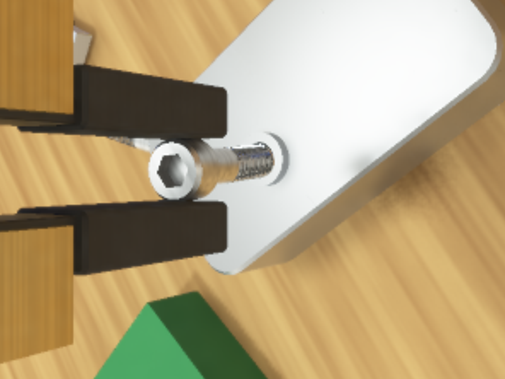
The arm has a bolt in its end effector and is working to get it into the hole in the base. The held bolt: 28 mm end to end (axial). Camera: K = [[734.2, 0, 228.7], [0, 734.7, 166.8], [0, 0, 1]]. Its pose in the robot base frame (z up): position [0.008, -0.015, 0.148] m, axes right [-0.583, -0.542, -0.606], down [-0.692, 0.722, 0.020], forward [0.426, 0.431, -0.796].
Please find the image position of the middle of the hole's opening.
(259, 159)
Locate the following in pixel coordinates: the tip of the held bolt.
(260, 161)
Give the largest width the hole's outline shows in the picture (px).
35
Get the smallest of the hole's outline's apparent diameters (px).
28
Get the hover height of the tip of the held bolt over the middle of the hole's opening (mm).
17.9
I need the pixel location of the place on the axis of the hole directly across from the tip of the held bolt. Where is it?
(204, 160)
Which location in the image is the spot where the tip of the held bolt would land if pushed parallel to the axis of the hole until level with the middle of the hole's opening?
(312, 160)
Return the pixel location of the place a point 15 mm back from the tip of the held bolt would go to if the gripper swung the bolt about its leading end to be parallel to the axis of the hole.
(206, 162)
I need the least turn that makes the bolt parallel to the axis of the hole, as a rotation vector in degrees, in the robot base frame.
[-4, 7, 0]
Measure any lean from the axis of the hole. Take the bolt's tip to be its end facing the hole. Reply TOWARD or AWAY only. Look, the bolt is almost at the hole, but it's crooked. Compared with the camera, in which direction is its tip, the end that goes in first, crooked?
AWAY
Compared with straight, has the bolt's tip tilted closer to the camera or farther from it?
Farther from the camera.
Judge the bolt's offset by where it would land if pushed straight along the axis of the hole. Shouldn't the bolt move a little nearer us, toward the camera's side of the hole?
No
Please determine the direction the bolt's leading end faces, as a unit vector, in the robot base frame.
[0.13, 0.07, -0.99]
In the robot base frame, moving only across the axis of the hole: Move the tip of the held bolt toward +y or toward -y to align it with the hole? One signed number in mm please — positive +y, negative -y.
8.6
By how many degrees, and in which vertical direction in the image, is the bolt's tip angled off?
2.2° up
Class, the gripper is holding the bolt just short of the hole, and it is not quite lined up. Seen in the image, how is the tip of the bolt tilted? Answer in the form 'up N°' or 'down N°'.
up 2.2°
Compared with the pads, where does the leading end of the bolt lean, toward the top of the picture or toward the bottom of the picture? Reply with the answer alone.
up
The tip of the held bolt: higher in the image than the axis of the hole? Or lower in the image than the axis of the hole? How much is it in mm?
0.4 mm lower
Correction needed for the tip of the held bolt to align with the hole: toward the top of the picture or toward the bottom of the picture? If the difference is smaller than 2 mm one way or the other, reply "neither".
neither
